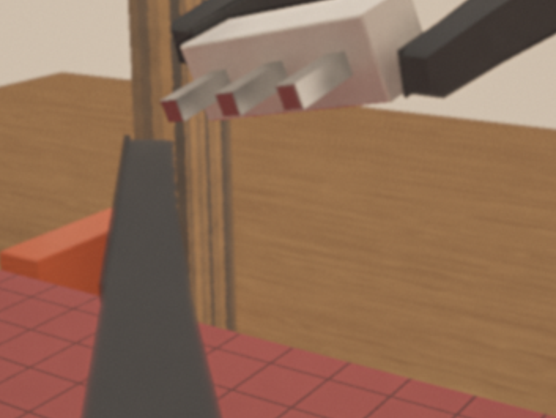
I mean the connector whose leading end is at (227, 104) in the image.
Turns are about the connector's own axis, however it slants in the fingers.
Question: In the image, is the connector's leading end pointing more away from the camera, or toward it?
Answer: Toward
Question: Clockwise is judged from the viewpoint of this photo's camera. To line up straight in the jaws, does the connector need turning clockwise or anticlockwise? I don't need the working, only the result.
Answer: Clockwise
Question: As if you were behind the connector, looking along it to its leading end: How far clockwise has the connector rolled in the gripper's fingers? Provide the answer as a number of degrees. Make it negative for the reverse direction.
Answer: 13
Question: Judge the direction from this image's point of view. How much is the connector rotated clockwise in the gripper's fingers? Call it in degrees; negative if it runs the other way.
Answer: -13
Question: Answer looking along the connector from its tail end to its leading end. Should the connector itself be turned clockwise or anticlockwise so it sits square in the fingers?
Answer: Anticlockwise
